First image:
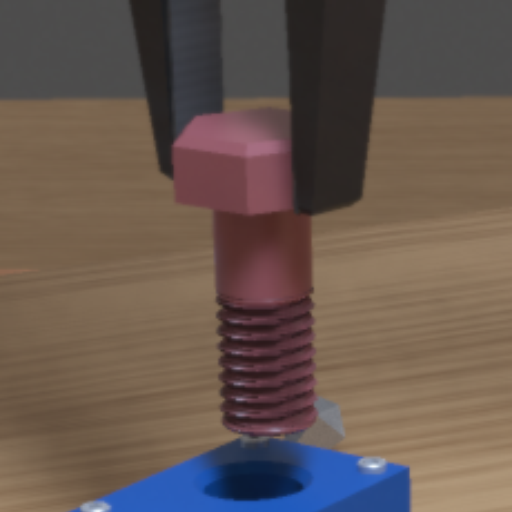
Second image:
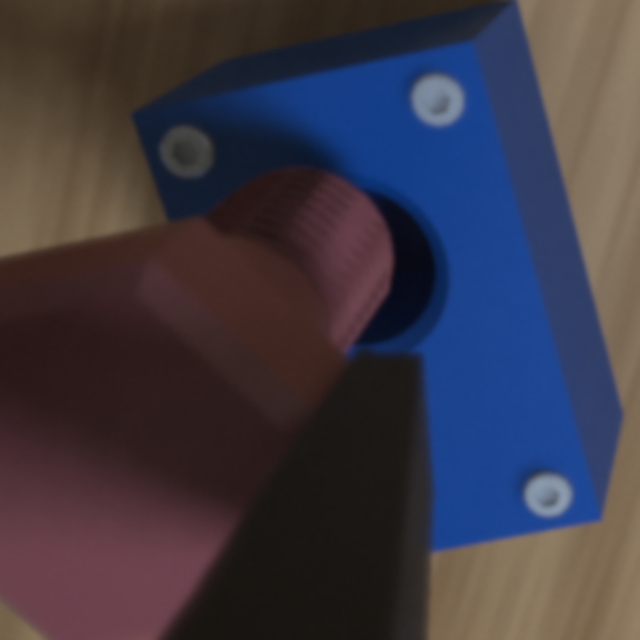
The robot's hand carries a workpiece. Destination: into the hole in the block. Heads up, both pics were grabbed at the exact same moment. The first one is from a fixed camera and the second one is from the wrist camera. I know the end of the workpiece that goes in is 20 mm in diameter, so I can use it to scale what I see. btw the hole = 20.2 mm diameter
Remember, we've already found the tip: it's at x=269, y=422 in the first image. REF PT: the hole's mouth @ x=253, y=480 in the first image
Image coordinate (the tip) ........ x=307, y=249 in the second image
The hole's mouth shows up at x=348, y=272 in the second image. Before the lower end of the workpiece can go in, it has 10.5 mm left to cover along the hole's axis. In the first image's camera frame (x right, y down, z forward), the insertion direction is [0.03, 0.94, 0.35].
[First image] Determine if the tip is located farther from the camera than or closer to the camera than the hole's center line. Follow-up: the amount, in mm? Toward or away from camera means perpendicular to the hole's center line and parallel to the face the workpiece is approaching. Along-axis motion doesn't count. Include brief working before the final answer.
The first image: tip at x=269, y=422, hole at x=253, y=480
The second image: tip at x=307, y=249, hole at x=348, y=272
Let g be the gap along the axis, d the offset away from the first image's camera, and s the offset to the right in the first image
s ≈ 3.7 mm
In the first image it looks 11.5 mm out along the axis: 0.94 g + 0.33 d = 11.5
In the second image it looks -5.0 mm across the axis (right is positive): -1.0 d - 0.02 s = -5.0
Solving: g = 10.5 mm, d = 4.9 mm
Answer: 4.9 mm farther
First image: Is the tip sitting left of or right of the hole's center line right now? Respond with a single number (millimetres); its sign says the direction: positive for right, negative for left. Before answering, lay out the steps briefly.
Tip at x=269, y=422, hole at x=253, y=480
Gap along the axis ≈ 10.5 mm
Pushed straight in, it lands at x=271, y=471
Its miss has a component of 18.3 px right
Scale that way ≈ 4.97 px/mm
Offset = 18.3 / 4.97 = 3.7 mm
Answer: 3.7
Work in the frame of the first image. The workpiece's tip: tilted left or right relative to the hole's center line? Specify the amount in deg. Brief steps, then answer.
Tip at x=269, y=422
50 mm back along its center line: x=260, y=179
If it were straight, that would be at x=260, y=179
The difference has a component of 0.0 px right
At about 5.12 px/mm, that's 0.0 / 5.12 = 0.0 mm
Its rear end leans asin(0.0 / 50) = 0° that way
Answer: 0 degrees
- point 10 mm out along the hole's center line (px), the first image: x=251, y=433
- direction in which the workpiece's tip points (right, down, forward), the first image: [0.03, 0.94, 0.35]
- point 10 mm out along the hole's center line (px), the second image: x=326, y=298
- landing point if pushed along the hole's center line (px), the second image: x=331, y=223
